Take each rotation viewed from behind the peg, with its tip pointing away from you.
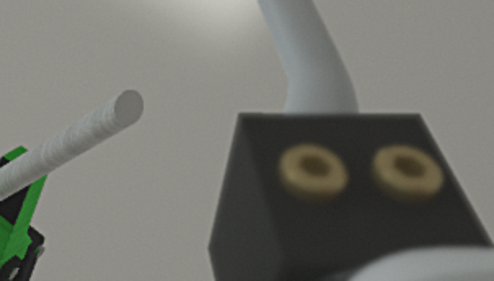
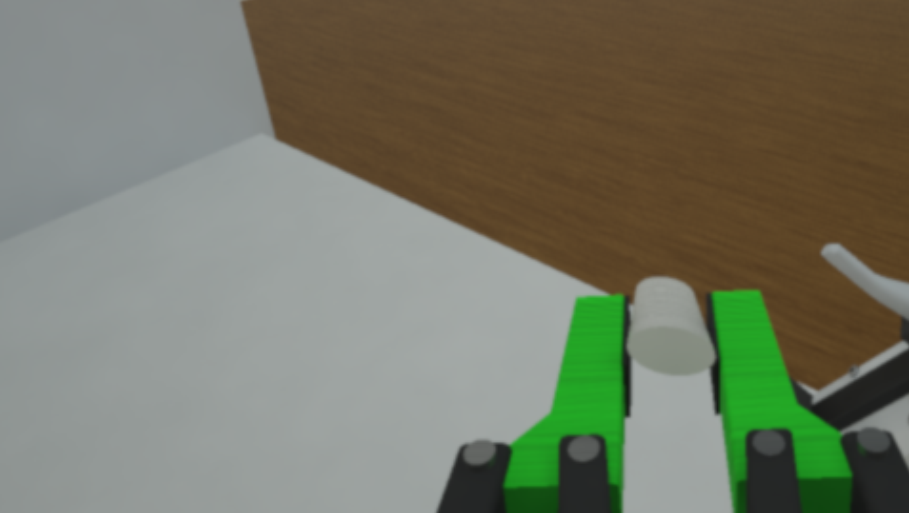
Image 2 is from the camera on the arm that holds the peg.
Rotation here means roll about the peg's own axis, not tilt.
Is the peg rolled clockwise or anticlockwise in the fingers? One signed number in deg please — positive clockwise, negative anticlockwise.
10

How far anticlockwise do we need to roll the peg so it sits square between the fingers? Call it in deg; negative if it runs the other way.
10
